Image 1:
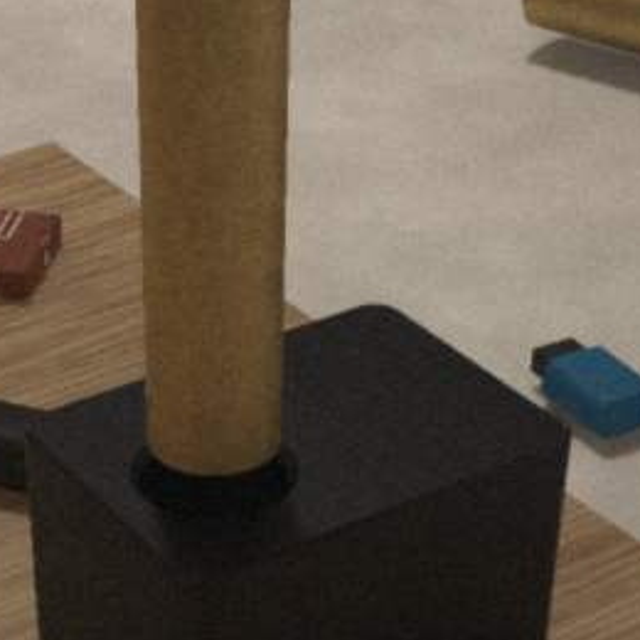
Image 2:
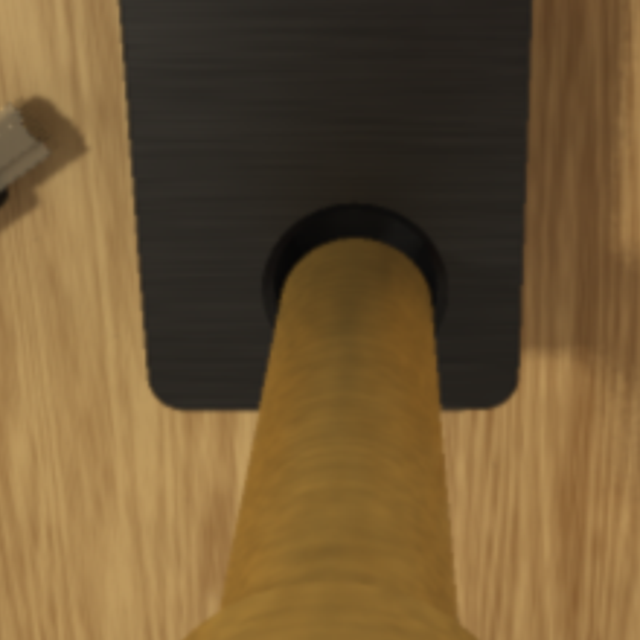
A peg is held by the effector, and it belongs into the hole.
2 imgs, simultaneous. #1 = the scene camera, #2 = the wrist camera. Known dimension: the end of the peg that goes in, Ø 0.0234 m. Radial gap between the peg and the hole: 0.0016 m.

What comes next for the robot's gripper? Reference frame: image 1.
It's lined up and straight, so slide it straight in.
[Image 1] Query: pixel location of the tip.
(214, 438)
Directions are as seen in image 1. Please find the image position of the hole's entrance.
(213, 470)
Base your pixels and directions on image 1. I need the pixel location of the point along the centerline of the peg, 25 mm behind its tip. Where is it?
(213, 311)
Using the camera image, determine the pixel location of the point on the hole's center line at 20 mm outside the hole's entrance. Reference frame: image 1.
(213, 372)
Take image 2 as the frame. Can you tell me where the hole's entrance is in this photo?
(355, 291)
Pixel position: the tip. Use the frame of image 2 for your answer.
(356, 309)
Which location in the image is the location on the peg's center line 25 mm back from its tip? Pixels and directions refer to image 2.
(352, 380)
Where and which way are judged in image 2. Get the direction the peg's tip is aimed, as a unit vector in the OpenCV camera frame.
[0.00, -0.34, 0.94]
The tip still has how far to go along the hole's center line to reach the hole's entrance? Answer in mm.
7.0 mm
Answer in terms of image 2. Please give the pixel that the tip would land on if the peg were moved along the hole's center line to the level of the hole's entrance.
(357, 292)
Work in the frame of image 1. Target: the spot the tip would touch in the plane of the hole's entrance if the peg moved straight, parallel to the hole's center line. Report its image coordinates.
(214, 471)
